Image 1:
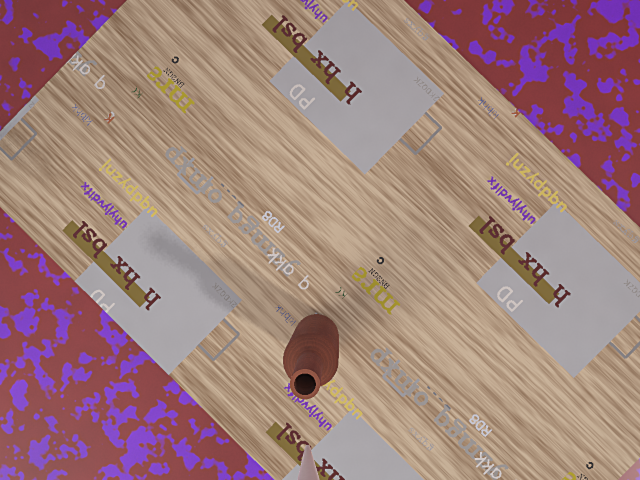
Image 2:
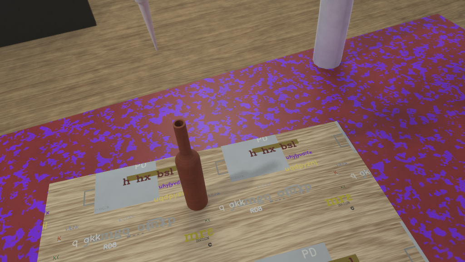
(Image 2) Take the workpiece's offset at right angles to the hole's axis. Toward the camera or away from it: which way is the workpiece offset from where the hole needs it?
Toward

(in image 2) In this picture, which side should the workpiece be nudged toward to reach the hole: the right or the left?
It should be nudged toward the right.

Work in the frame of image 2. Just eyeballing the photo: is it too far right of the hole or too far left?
It's too far left.

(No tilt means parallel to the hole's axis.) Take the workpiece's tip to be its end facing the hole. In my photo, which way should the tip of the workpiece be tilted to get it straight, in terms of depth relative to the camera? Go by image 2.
Toward the camera

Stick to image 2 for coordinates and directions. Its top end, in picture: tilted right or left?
left

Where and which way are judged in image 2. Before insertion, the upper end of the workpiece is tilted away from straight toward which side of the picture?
Left
